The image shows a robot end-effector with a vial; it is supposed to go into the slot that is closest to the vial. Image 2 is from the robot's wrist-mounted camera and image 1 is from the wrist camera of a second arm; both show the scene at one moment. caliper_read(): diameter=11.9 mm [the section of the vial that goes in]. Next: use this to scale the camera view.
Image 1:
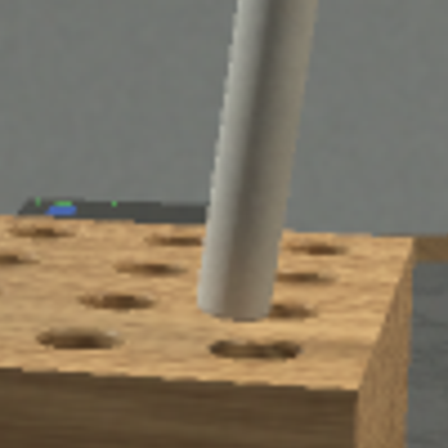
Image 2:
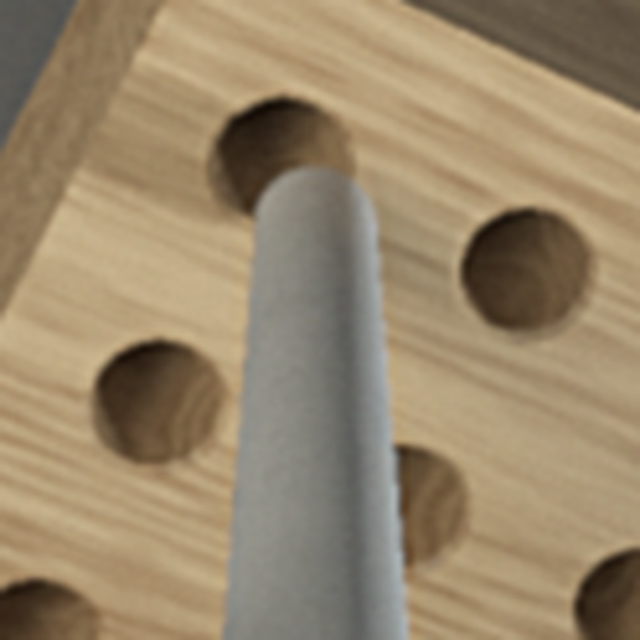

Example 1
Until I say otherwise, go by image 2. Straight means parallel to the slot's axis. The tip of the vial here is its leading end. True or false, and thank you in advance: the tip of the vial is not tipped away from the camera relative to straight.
False

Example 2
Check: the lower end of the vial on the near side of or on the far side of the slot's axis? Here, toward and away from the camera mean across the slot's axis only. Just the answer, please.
Far side

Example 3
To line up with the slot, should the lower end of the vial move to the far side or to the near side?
Near side

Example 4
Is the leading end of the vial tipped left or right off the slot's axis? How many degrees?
4.2° right

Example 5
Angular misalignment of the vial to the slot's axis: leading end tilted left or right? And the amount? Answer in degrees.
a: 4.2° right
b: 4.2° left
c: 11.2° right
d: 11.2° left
a
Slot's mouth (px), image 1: [256, 349]
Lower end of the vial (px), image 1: [232, 311]
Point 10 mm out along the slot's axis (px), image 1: [257, 287]
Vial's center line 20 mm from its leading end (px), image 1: [250, 190]
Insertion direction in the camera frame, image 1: [-0.04, 0.96, 0.27]
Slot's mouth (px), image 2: [281, 164]
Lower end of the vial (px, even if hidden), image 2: [315, 223]
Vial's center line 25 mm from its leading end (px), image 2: [315, 330]
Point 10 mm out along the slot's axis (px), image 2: [289, 210]
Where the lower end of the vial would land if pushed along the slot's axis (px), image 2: [310, 197]
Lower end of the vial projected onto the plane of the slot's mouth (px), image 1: [231, 344]

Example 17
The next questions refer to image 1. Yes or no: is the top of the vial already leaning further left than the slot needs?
no

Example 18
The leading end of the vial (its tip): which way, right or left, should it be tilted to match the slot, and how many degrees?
Right, 6.9°
